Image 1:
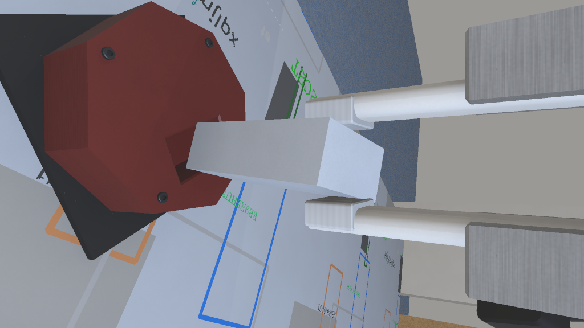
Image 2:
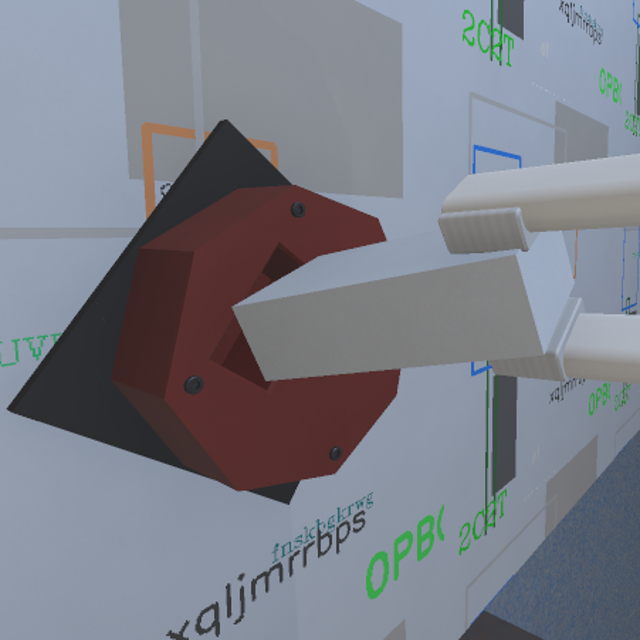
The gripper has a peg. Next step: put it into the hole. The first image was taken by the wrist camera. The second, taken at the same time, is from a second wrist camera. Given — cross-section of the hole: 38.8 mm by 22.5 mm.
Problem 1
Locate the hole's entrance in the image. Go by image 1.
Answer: (201, 147)

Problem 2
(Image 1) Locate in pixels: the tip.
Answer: (224, 155)

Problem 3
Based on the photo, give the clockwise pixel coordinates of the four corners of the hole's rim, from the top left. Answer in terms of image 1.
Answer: (166, 138), (219, 116), (230, 154), (181, 182)

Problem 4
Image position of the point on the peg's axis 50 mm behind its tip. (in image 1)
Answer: (299, 160)

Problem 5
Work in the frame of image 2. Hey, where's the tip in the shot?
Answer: (294, 313)

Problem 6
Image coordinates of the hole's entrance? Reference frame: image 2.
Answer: (274, 318)

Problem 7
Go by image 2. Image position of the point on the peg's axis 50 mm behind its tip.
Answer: (447, 287)

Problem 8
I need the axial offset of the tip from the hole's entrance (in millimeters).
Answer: 14.1 mm

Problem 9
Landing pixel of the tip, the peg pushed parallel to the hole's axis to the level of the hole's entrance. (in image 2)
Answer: (264, 308)

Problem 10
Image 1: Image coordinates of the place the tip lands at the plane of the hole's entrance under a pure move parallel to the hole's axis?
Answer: (203, 156)

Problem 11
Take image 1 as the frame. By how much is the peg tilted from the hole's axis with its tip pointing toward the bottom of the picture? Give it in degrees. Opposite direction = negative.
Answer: -4

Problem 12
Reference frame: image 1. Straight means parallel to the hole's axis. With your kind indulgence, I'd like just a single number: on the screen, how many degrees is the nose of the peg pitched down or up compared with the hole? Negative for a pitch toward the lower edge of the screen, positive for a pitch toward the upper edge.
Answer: +4°

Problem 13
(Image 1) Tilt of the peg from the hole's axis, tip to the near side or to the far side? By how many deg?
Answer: Far side, 14°

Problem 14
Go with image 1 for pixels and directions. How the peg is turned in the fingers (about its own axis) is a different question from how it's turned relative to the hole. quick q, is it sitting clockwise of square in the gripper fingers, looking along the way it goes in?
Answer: yes

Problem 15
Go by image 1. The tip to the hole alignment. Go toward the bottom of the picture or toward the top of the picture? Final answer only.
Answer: Up

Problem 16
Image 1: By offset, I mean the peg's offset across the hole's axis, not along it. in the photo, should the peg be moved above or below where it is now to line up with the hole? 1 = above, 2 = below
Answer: 1

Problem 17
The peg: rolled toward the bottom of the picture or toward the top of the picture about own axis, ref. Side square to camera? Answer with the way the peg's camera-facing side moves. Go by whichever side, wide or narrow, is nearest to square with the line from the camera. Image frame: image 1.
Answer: Up

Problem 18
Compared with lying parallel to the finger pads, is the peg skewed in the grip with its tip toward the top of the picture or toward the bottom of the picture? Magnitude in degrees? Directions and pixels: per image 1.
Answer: Up, 4°

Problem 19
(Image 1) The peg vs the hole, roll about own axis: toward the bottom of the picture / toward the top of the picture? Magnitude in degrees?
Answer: Up, 35°

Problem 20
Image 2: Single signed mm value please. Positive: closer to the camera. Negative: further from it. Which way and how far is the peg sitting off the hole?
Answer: 4.2
